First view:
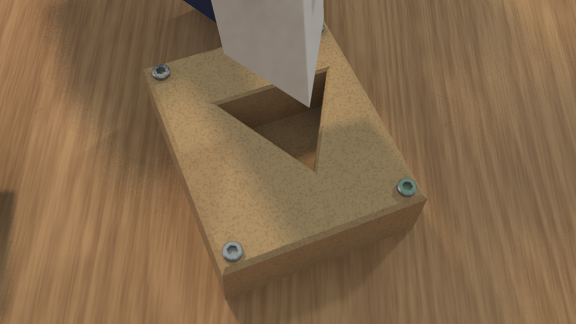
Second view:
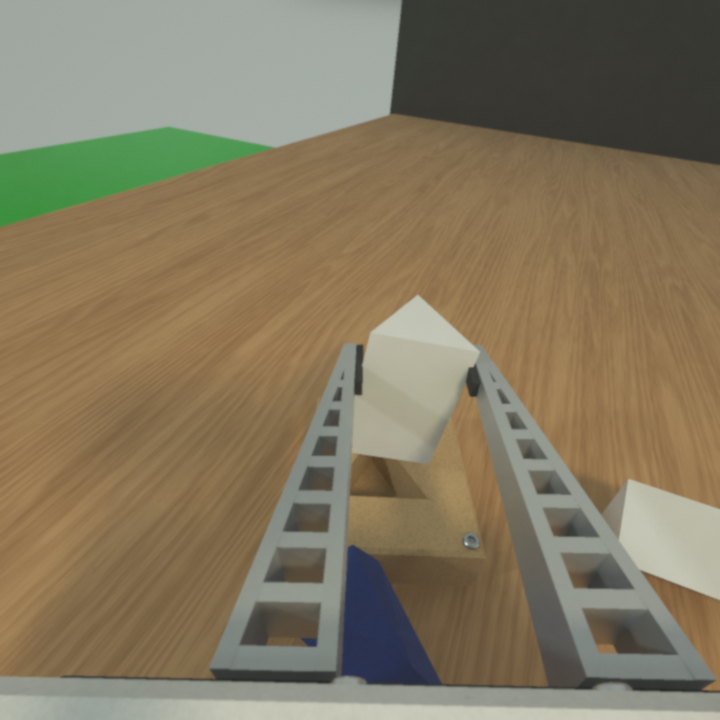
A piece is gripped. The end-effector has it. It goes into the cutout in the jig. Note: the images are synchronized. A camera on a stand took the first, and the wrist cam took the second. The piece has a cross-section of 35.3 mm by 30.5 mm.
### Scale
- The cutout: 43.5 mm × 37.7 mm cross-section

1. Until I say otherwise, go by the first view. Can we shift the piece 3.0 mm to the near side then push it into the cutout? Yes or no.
No. Tilt the piece's upper end 6° right and 3° to the far side, pivoting on its lower end. Then make that move, and guide it straight in.
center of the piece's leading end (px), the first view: (285, 58)
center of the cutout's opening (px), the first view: (286, 112)
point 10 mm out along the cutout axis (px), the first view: (287, 96)
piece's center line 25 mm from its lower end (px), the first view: (279, 6)
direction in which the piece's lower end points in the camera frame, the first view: [0.06, 0.46, 0.88]
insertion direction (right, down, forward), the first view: [-0.04, 0.50, 0.87]
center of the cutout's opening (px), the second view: (377, 471)
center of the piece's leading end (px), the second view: (384, 438)
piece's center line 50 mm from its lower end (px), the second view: (418, 339)
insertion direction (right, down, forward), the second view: [-0.09, 0.79, 0.61]
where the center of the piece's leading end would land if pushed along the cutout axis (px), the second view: (378, 477)
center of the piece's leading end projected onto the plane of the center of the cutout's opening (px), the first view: (282, 105)
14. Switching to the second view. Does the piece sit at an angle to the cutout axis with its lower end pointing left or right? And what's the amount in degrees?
left, 6°
